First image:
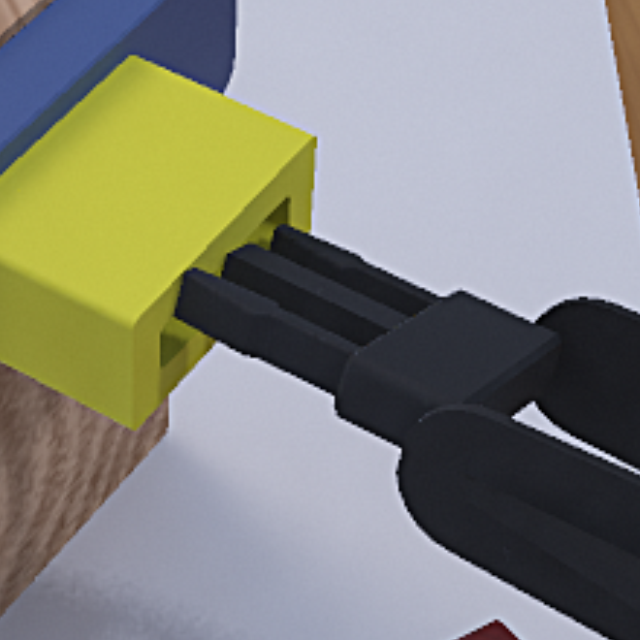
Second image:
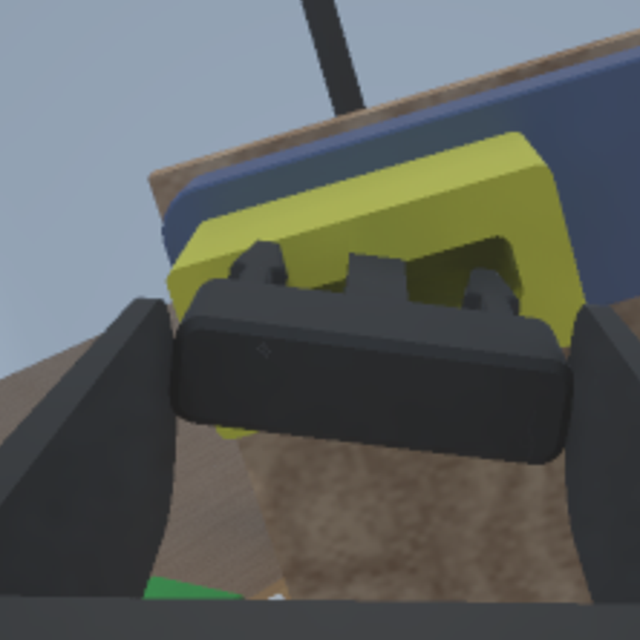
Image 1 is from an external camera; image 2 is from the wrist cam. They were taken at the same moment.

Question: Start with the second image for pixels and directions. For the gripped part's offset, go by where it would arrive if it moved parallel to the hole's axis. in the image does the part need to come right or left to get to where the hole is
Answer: right
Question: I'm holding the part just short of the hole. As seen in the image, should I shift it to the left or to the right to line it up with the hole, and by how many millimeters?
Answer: To the right, 0.9 mm
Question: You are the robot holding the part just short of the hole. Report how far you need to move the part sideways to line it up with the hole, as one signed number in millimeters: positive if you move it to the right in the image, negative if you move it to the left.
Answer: +0.9 mm
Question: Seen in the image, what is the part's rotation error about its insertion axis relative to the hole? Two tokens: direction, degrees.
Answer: clockwise 24
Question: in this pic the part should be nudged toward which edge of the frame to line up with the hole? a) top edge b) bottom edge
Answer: b
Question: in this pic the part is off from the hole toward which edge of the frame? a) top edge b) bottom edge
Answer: a
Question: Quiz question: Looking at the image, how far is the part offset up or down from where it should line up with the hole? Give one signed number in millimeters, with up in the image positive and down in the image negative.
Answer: +2.8 mm
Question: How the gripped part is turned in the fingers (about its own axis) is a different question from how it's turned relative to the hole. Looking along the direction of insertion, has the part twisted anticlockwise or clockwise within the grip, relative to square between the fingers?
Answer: clockwise
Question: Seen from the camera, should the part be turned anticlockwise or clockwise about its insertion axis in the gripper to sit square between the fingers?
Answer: Anticlockwise
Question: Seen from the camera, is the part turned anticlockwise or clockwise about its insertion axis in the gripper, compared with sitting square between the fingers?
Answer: Clockwise
